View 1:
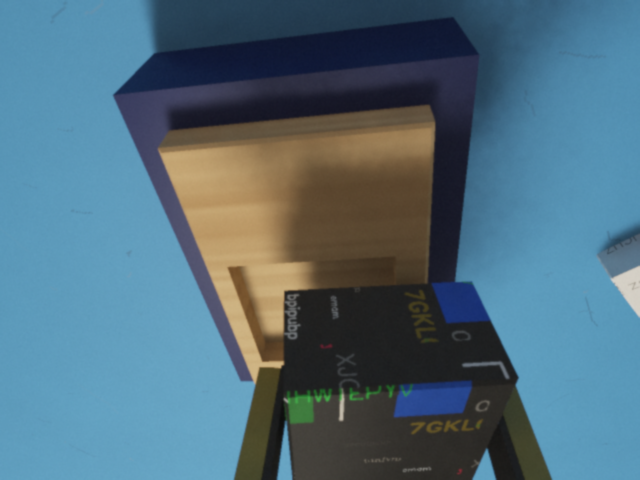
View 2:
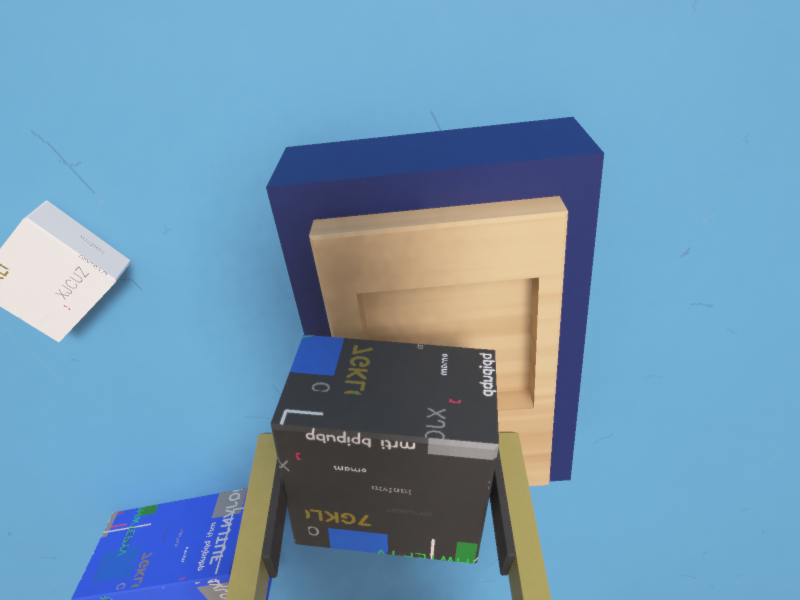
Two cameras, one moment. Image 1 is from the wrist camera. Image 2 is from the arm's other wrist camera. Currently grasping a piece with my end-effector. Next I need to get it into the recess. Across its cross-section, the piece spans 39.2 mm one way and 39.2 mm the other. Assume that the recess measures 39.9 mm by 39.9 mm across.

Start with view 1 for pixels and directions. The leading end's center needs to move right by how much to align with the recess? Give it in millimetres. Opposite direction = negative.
-13

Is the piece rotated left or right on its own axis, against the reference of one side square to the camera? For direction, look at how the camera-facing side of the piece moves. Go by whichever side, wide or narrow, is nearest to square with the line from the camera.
Right

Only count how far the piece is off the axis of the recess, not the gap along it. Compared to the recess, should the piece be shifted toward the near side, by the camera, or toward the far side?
Toward the far side, 4 mm.

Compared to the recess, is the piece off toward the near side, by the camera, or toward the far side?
Toward the near side, 4 mm.

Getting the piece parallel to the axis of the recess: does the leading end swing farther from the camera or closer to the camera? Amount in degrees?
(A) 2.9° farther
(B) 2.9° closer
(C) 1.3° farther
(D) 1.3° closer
B

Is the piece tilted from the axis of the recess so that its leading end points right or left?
Left

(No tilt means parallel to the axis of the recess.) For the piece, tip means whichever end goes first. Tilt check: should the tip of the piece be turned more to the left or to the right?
right

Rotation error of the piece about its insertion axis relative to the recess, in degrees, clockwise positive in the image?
+6.8

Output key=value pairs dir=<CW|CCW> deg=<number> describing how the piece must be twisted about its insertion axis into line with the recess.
dir=CCW deg=6.8
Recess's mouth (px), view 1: (320, 316)
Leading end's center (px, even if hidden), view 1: (372, 344)
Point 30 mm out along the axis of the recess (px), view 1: (314, 427)
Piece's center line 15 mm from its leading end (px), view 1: (383, 401)
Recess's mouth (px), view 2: (451, 355)
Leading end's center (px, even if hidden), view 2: (397, 404)
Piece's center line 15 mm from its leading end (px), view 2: (389, 460)
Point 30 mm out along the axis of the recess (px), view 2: (463, 455)
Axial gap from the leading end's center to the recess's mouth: 12 mm
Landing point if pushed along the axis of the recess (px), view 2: (397, 370)
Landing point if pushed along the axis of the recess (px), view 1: (369, 305)
